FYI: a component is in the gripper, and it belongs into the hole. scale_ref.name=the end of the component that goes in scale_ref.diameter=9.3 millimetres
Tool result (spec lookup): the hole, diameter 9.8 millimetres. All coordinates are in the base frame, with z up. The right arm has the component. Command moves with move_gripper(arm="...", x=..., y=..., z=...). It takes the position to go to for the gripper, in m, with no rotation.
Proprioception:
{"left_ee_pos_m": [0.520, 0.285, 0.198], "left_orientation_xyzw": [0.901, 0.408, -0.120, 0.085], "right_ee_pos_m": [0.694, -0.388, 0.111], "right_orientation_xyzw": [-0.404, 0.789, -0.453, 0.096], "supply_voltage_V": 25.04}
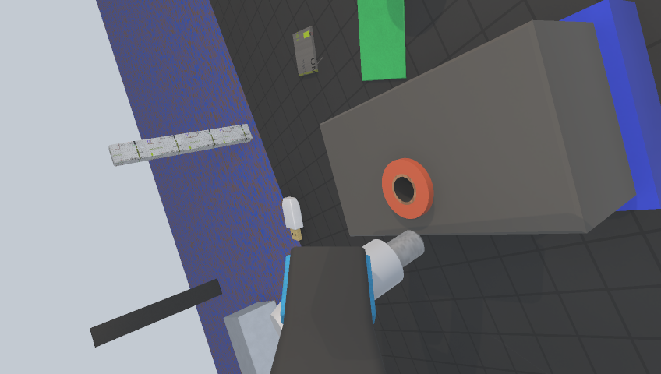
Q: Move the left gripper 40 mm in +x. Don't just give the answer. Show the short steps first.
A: Now at [0.520, 0.285, 0.198]
Move by [0.040, 0.000, 0.000]
x: 0.520 + 0.040 = 0.560
y: 0.285 + 0.000 = 0.285
z: 0.198 + 0.000 = 0.198
Final answer: move_gripper(arm="left", x=0.560, y=0.285, z=0.198)

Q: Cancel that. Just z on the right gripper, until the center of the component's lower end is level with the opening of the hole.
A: move_gripper(arm="right", x=0.694, y=-0.388, z=0.101)
